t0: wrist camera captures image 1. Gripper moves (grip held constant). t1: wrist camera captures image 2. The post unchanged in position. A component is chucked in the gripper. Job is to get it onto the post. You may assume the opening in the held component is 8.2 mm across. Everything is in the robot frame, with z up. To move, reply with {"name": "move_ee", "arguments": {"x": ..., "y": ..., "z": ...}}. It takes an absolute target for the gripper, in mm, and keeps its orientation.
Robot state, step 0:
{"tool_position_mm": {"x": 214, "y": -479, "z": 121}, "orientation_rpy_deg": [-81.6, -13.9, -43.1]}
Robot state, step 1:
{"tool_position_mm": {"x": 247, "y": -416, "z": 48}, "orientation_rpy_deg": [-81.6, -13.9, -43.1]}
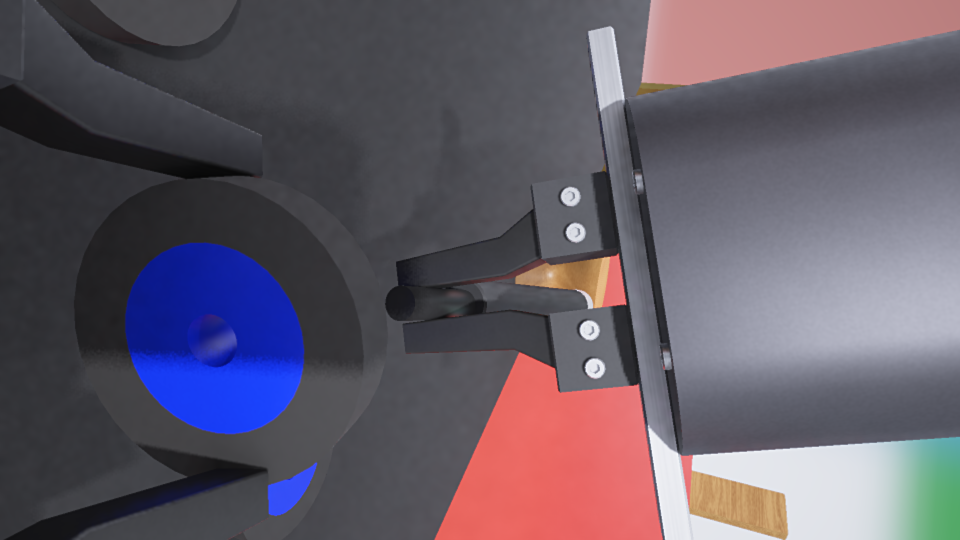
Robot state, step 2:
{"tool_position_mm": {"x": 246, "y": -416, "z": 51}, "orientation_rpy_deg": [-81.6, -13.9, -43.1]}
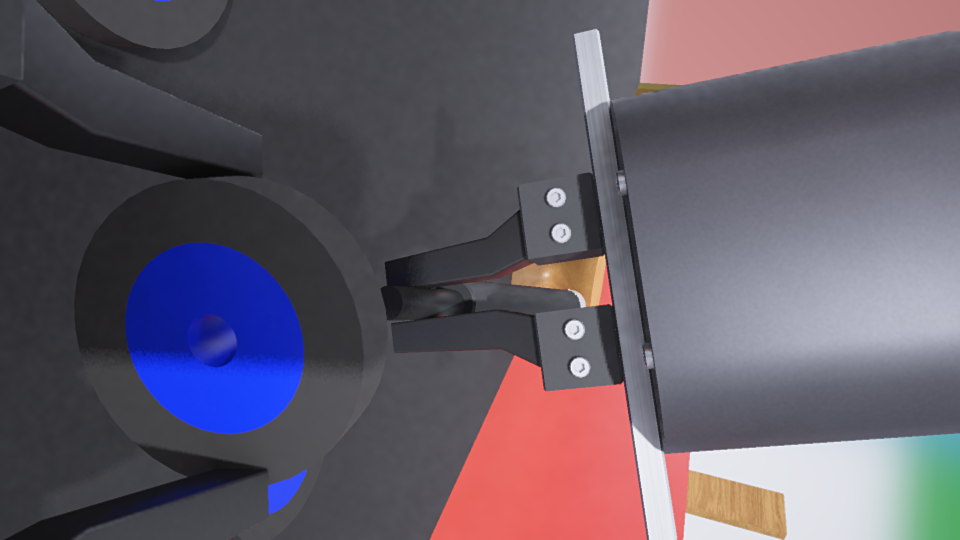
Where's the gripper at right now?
{"x": 246, "y": -416, "z": 51}
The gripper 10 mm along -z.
{"name": "move_ee", "arguments": {"x": 246, "y": -416, "z": 41}}
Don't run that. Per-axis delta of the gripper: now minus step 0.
{"x": 32, "y": 63, "z": -70}
